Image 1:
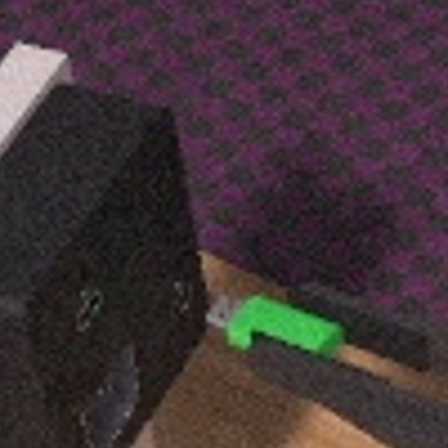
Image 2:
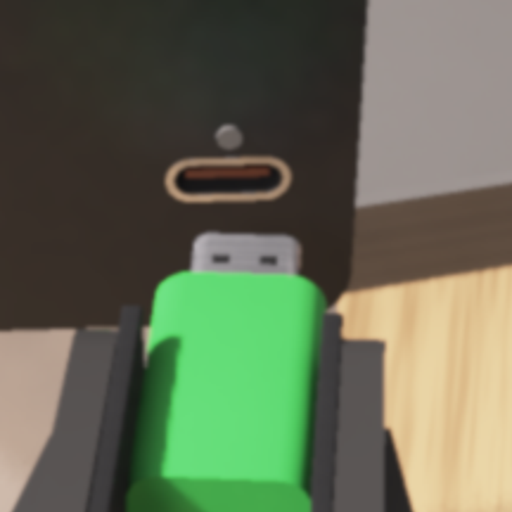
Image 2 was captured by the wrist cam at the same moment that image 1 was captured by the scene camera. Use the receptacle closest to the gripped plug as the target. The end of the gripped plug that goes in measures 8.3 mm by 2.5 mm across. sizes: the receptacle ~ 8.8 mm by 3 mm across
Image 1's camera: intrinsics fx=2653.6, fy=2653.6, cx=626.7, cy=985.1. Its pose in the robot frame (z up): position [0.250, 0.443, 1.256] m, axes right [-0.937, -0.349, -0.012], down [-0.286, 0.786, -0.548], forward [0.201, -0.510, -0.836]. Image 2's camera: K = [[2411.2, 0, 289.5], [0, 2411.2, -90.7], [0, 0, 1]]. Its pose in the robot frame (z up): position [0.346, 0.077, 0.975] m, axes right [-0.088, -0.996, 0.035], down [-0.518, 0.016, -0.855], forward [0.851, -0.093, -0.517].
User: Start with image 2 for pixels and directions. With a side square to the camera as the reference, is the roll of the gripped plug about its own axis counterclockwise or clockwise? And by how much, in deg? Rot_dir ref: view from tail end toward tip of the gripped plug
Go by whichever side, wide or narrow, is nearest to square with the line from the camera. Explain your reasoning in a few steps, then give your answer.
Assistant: Across its tip, its midline runs from (195, 244) to (300, 247)
Square to the camera, that would run from (195, 240) to (299, 251)
So it's rolled about 5° counterclockwise
Answer: counterclockwise, 5°
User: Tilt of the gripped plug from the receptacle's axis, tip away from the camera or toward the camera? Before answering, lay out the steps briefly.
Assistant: If it were straight, the gripped plug would be seen about 39° from end-on
It's seen about 38° from end-on
Its tail end leans 39 - 38 = 1° toward the camera, so its tip points away from the camera
Answer: away
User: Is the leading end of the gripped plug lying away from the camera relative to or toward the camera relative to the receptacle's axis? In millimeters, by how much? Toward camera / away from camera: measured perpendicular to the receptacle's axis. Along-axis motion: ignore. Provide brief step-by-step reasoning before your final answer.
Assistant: Image 2: tip at (247, 245), receptacle at (228, 179)
Image 1: tip at (215, 308), receptacle at (182, 300)
Let g be the gap along the axis, d the offset away from image 2's camera, and s the offset to the right in image 2
s ≈ 0.9 mm
In image 2 it looks 5.3 mm out along the axis: 0.61 g + 0.79 d = 5.3
In image 1 it looks 7.2 mm out along the axis: 0.91 g + 0.33 d + 0.25 s = 7.2
Solving: g = 7.3 mm, d = 1.1 mm
Answer: away, 1.1 mm
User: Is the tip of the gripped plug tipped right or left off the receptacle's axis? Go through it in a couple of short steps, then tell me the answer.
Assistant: Tip at (247, 245)
20 mm back along its center line: (228, 420)
If it were straight, that would be at (268, 425)
The difference has a component of 38.8 px left
At about 14.1 px/mm, that's 38.8 / 14.1 = 2.8 mm
Its tail end leans asin(2.8 / 20) = 8° that way, so its tip points right
Answer: right
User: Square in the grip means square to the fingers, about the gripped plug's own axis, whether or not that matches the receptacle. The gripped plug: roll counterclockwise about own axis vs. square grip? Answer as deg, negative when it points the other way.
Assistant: 0
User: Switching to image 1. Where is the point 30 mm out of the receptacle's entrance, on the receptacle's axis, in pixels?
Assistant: (307, 333)
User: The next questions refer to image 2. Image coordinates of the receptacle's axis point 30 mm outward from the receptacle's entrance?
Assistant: (256, 442)
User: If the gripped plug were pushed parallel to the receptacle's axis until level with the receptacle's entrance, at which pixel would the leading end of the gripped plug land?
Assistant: (241, 188)
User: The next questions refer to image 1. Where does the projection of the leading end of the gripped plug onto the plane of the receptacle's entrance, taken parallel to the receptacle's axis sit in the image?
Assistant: (185, 301)
